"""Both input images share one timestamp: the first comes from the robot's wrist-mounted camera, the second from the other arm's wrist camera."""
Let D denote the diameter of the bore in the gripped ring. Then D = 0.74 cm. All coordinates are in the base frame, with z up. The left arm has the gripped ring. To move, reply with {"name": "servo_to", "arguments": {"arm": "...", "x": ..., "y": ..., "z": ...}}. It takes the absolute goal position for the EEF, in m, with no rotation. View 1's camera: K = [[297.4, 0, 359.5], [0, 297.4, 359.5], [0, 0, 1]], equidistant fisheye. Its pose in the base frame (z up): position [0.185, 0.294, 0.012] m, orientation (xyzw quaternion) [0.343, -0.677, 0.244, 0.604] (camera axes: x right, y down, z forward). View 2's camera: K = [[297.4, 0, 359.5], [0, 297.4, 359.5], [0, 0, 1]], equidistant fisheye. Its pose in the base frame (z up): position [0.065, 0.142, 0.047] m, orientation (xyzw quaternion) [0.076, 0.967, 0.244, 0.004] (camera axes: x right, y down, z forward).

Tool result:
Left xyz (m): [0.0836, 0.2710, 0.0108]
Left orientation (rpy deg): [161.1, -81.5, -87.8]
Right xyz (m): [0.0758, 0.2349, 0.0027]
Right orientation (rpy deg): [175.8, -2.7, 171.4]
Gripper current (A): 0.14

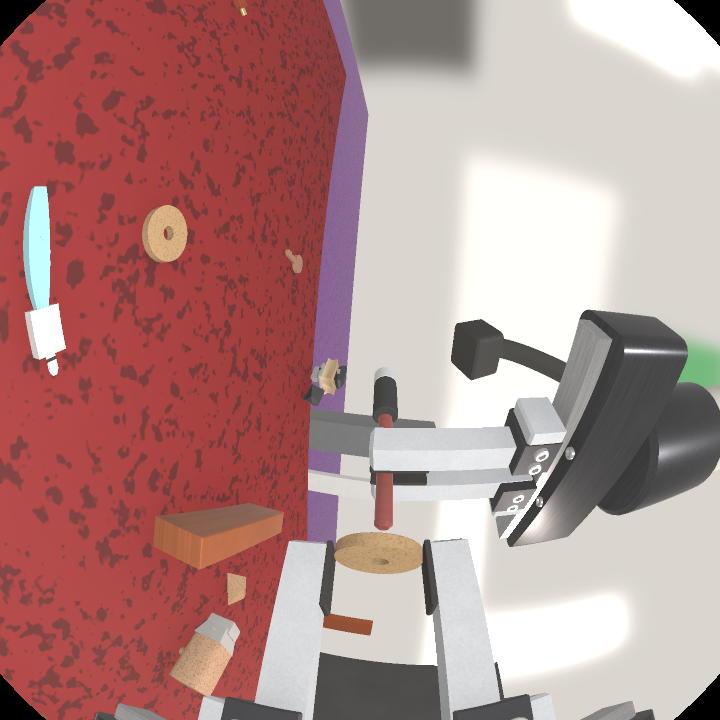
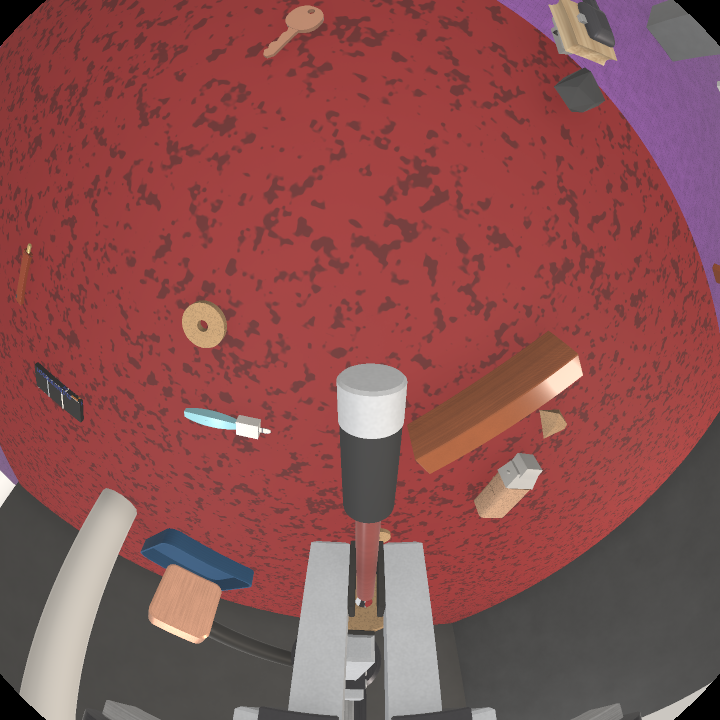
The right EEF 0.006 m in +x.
{"name": "servo_to", "arguments": {"arm": "right", "x": 0.0818, "y": 0.2349, "z": 0.0027}}

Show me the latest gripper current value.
0.14 A

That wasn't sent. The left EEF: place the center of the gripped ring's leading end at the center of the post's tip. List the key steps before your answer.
Now at [0.0836, 0.2710, 0.0108]
Move by [-0.0016, -0.0083, 0.0003]
x: 0.0836 - 0.0016 = 0.0820
y: 0.2710 - 0.0083 = 0.2627
z: 0.0108 + 0.0003 = 0.0111
=> {"name": "servo_to", "arguments": {"arm": "left", "x": 0.0820, "y": 0.2627, "z": 0.0111}}
